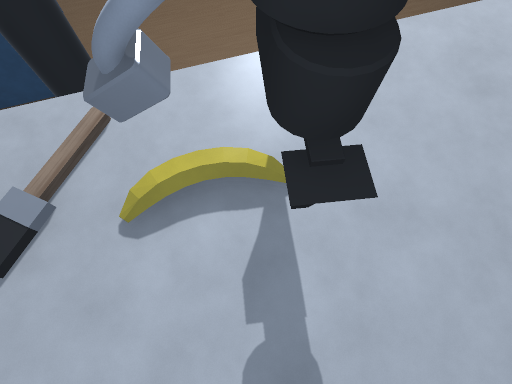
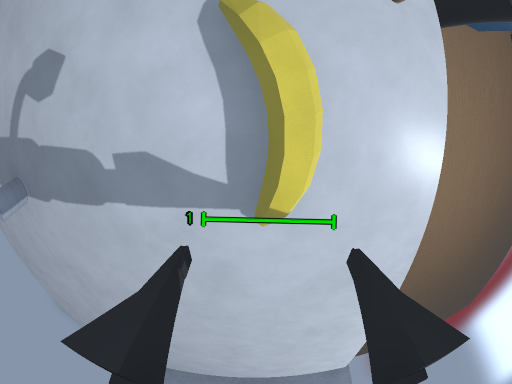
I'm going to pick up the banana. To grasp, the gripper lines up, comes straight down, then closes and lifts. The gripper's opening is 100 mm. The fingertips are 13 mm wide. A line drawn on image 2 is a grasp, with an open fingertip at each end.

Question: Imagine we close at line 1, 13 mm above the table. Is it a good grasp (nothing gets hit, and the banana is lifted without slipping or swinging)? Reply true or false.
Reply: false
